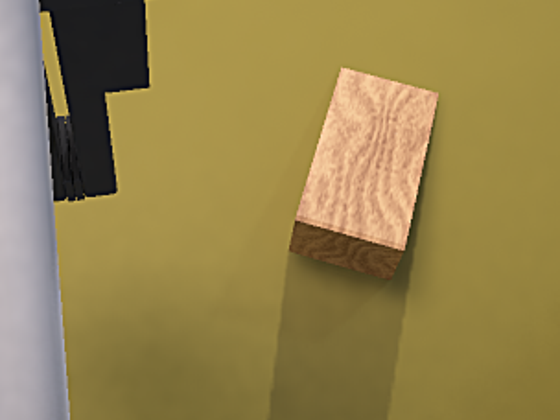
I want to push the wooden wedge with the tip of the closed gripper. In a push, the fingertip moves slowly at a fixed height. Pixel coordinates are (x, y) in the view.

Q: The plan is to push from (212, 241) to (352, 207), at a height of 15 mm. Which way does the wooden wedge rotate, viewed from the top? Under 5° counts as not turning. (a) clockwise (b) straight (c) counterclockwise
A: c
